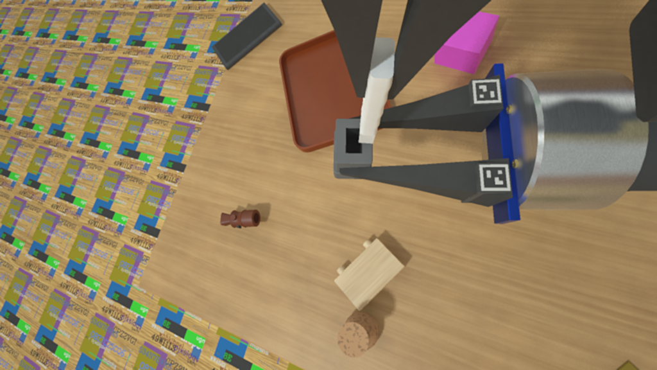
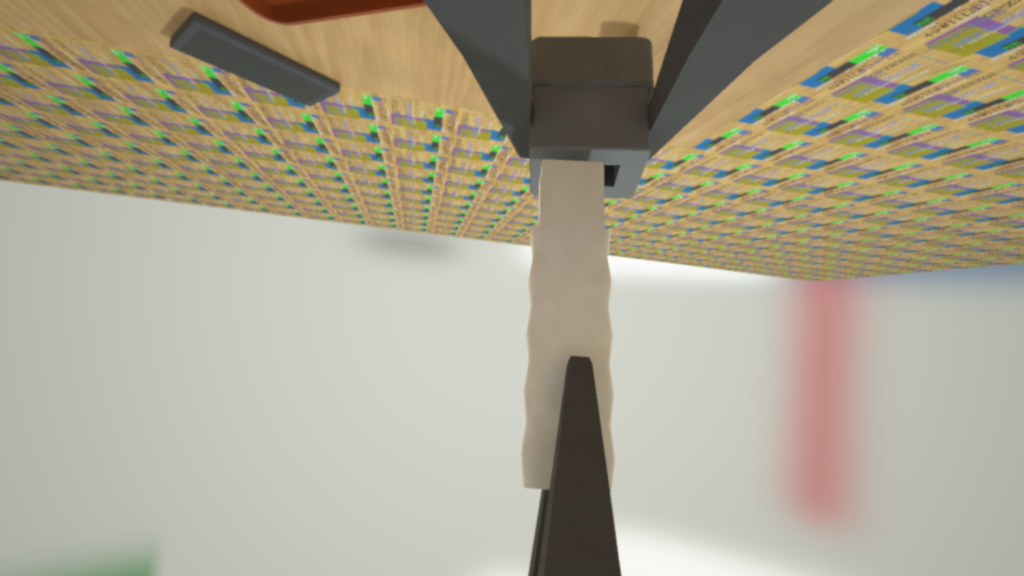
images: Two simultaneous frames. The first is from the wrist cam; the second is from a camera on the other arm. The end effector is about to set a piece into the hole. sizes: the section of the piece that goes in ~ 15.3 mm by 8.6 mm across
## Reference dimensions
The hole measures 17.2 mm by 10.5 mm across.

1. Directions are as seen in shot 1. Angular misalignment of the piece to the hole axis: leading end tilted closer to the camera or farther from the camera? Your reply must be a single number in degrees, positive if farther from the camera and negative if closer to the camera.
1

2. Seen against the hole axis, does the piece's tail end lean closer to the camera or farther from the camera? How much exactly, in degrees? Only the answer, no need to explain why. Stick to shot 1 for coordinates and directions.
Closer, 1°

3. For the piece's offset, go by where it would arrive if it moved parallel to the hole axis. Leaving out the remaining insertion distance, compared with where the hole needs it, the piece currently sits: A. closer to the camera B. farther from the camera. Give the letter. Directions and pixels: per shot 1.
B

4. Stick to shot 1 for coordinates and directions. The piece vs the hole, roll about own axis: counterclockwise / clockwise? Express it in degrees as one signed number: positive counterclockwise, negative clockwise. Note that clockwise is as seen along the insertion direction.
-4

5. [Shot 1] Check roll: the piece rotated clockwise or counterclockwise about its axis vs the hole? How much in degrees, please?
Clockwise, 4°
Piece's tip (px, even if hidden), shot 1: (366, 131)
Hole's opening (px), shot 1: (353, 140)
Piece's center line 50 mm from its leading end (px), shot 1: (375, 91)
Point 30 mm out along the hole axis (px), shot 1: (356, 120)
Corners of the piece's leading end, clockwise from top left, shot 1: (360, 120), (373, 121), (372, 143), (359, 142)
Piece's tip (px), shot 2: (570, 170)
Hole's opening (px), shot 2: (585, 175)
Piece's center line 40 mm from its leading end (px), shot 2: (568, 321)
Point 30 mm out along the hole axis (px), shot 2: (583, 277)
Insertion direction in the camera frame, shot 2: [0.07, -0.94, 0.33]
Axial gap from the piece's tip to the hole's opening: 4 mm
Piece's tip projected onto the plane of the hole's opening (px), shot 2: (570, 158)
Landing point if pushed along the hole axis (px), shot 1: (366, 134)
